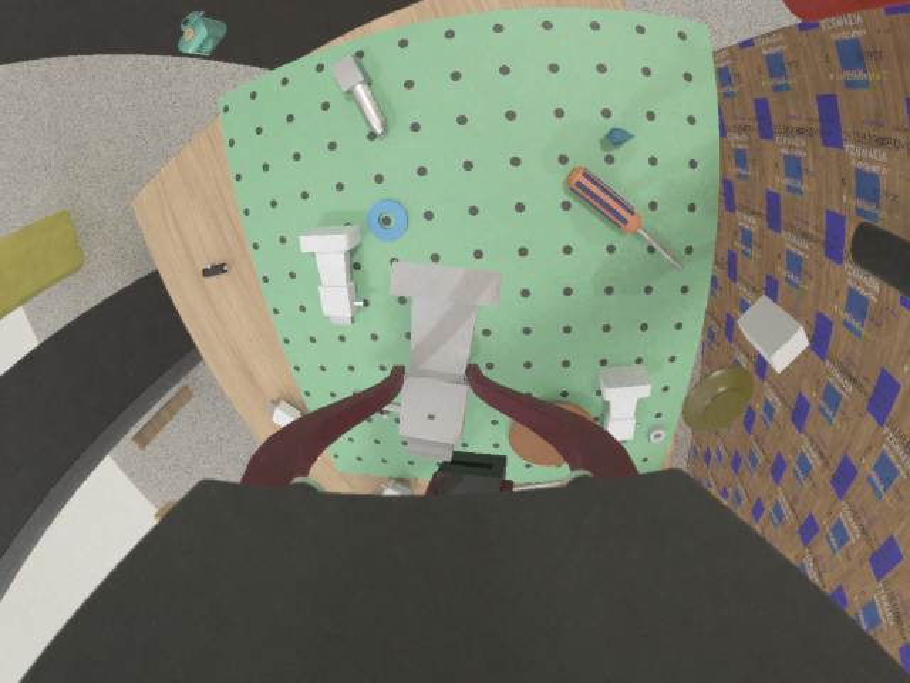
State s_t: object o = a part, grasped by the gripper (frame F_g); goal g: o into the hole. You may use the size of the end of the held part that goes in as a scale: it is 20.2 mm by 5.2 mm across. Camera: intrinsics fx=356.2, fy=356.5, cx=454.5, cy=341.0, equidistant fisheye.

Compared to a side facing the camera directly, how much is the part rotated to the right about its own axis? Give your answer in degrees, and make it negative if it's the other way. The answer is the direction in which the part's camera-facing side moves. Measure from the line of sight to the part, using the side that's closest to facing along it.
-8
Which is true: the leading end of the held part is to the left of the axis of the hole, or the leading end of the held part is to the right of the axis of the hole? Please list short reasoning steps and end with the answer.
Tip at (429, 455), hole at (471, 464)
Gap along the axis ≈ 6.8 mm
Pushed straight in, it lands at (429, 469)
Its miss has a component of 41.8 px to the left
Scale that way ≈ 2.15 px/mm
Offset = 41.8 / 2.15 = 19.4 mm
Answer: left
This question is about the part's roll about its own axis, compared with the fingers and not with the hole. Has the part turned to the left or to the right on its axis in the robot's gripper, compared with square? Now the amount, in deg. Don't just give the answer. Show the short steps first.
Across its tip, its midline runs from (408, 452) to (450, 459)
Square in the fingers, that would run from (408, 453) to (450, 457)
So it's rolled about 10° to the left
Answer: left, 10°
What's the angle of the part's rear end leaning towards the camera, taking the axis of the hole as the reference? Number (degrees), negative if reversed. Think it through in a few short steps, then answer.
If it were straight, the part would be seen about 66° from end-on
It's seen about 65° from end-on
Its rear end leans 66 - 65 = 1° nearer to the camera, so its tip points further from the camera
Answer: 1
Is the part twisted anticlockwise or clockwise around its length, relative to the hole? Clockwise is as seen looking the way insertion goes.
anticlockwise
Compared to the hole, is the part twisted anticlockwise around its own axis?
yes
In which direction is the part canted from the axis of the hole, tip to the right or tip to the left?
left
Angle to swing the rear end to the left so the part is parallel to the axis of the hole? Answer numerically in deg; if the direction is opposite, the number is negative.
6
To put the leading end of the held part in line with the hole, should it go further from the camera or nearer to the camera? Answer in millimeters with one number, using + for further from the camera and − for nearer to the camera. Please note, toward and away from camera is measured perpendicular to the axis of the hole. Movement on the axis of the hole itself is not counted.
6.1
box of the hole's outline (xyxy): [448, 459, 493, 469]
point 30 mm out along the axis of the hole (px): (473, 404)
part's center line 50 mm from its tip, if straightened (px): (429, 345)
